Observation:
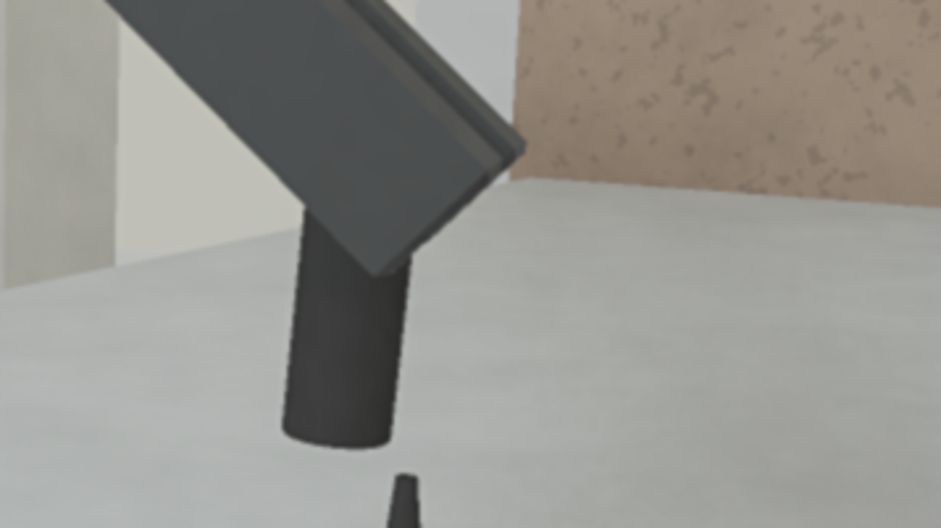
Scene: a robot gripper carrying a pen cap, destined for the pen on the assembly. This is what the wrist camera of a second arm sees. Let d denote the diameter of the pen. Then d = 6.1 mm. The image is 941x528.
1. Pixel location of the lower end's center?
[335, 437]
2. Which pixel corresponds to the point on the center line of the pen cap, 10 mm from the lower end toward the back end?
[348, 319]
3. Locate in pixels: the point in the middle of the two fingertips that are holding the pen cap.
[462, 209]
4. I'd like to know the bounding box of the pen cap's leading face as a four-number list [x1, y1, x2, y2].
[280, 423, 391, 451]
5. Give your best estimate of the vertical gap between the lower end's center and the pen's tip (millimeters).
0.9 mm
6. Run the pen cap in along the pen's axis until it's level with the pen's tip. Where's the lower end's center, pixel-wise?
[335, 447]
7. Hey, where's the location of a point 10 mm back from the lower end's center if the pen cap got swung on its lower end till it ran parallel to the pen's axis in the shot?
[341, 319]
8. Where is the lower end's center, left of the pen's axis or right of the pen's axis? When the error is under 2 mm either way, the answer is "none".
Left
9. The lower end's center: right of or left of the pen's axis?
Left
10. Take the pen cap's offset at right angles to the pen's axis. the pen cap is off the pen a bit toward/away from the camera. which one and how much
away, 8.3 mm
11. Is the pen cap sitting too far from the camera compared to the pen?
Yes
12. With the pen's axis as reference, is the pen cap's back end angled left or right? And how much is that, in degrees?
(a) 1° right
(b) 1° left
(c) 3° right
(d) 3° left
c
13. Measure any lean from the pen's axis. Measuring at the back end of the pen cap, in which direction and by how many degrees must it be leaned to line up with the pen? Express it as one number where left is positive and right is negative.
+3°
